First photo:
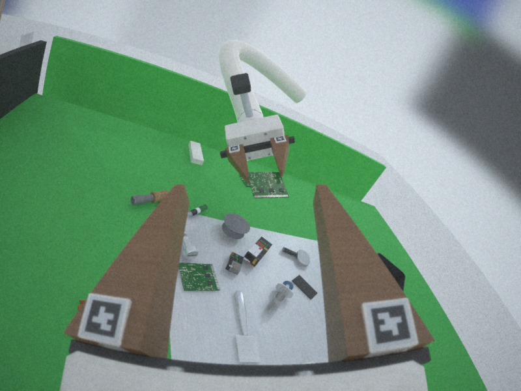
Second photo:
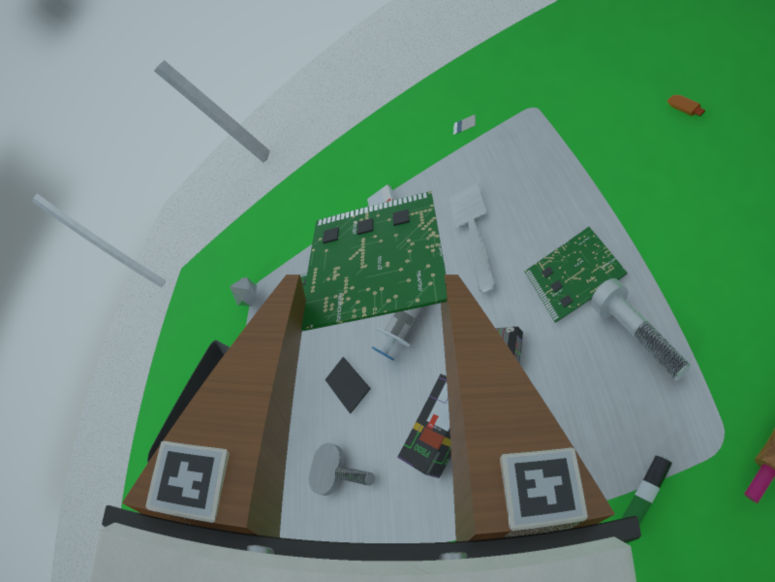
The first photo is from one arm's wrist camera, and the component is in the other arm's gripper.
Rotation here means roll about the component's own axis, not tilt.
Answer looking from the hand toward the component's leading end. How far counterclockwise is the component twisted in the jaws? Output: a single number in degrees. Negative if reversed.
16
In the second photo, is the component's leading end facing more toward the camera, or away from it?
away
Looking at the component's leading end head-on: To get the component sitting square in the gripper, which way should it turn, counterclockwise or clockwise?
counterclockwise
